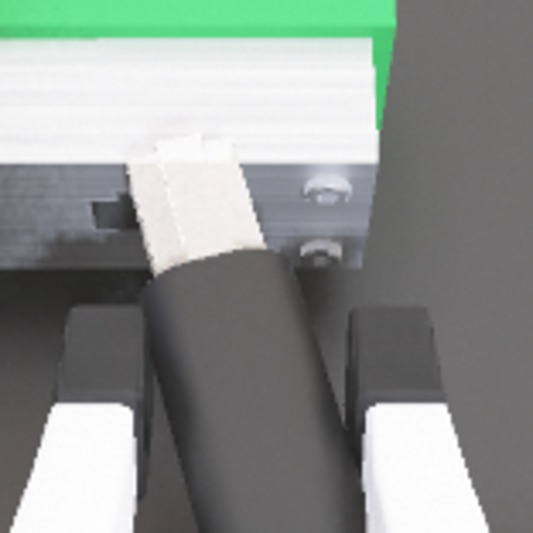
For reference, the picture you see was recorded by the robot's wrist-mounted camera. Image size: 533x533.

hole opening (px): (143,215)
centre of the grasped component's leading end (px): (179,163)
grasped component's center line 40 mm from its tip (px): (278,499)
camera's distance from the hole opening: 17.5 cm
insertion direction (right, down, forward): [0.00, -0.88, 0.48]
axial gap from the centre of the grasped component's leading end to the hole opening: 1.7 mm
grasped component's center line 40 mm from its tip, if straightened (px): (172,515)
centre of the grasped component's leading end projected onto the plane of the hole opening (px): (180,150)
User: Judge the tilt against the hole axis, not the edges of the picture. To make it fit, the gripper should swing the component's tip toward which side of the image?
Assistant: Right
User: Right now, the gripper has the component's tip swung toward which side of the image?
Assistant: Left
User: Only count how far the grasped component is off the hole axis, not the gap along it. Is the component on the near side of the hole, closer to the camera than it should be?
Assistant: Yes
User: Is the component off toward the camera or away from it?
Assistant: toward
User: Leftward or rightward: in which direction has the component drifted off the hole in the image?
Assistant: Rightward
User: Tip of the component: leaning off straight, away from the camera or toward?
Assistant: Away
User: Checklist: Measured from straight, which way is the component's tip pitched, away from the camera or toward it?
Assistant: The tip is pitched 2.4° away from the camera.
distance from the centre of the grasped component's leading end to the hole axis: 16.3 mm
